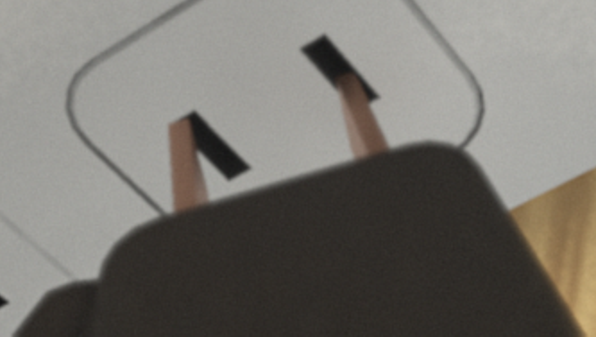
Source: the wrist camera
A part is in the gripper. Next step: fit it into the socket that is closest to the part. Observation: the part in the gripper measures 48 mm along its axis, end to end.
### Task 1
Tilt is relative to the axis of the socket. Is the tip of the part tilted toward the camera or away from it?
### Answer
away
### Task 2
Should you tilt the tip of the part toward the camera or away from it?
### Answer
toward
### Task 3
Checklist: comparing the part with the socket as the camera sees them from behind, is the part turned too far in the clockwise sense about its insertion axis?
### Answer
Yes
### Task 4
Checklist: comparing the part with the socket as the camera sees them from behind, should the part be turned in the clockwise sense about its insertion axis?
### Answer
No
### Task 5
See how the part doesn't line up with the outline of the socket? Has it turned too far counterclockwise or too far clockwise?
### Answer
clockwise
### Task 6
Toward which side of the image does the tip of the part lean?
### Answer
Left
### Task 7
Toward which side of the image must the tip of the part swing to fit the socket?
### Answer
Right
